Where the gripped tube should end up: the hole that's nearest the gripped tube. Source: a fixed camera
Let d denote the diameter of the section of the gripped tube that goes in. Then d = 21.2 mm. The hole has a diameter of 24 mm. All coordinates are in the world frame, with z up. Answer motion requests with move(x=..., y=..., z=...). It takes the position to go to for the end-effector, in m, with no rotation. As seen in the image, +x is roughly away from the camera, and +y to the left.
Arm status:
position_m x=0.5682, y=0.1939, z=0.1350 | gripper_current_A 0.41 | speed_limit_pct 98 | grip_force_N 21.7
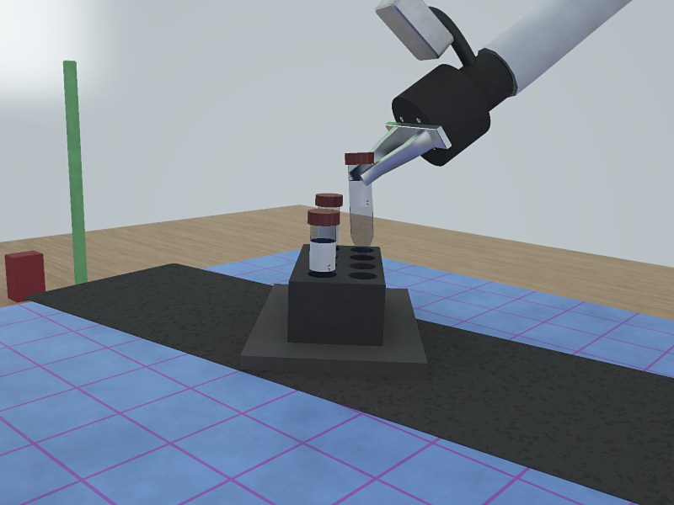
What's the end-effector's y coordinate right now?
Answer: 0.1939
